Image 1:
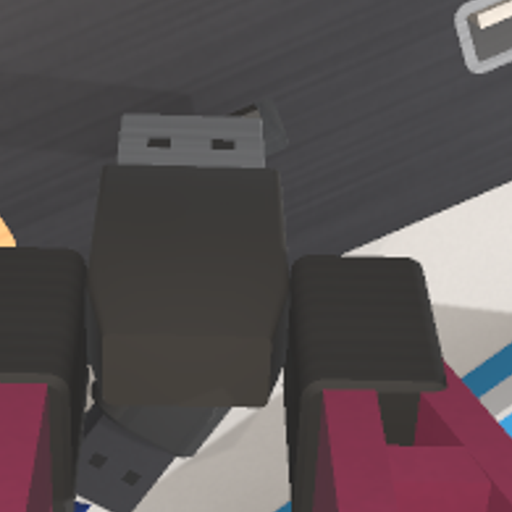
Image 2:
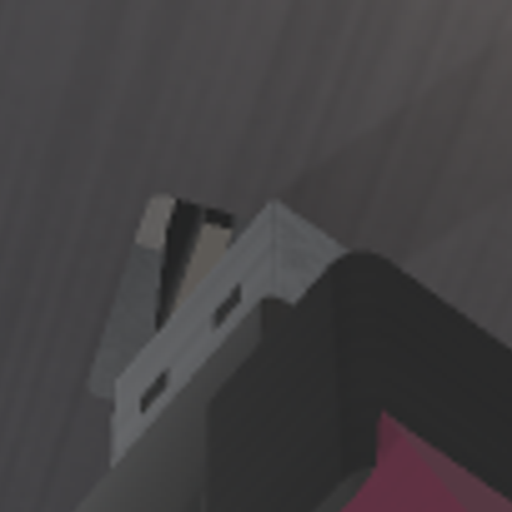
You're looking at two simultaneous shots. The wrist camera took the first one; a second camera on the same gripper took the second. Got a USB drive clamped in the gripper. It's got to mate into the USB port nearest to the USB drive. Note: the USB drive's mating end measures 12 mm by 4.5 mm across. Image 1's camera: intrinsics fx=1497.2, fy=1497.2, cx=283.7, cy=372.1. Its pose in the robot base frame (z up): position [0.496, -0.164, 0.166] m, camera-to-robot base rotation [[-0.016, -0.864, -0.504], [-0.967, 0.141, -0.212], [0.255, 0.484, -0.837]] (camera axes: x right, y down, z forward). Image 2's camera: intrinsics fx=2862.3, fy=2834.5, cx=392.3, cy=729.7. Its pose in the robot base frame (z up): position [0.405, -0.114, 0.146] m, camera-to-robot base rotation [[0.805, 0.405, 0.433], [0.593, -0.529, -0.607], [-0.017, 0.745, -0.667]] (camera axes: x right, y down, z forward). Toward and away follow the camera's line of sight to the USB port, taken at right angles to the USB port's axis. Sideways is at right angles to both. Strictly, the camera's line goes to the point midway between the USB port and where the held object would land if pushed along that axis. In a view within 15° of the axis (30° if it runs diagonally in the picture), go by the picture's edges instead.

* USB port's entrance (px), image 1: (216, 149)
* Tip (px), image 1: (191, 138)
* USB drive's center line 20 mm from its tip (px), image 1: (189, 254)
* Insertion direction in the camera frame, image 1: [-0.25, -0.48, 0.84]
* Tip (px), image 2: (231, 317)
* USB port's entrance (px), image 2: (170, 310)
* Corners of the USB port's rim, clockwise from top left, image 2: (152, 192), (262, 222), (187, 419), (83, 392)
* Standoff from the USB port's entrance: 1.5 mm
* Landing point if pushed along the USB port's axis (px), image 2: (233, 296)
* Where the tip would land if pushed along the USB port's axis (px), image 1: (188, 132)

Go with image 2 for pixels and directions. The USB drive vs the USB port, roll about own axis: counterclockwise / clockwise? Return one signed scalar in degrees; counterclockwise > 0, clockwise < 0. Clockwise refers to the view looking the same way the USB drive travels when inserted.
-21

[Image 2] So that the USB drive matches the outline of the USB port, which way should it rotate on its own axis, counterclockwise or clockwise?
Counterclockwise

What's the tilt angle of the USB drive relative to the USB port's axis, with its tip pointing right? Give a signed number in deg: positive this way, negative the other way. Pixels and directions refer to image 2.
-2

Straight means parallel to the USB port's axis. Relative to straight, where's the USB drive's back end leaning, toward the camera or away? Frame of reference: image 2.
It's leaning toward the camera.

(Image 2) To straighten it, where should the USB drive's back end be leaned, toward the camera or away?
It should be leaned away from the camera.

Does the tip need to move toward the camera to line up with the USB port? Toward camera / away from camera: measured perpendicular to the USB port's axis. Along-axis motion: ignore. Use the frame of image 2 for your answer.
No

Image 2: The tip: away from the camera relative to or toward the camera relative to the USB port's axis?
Toward
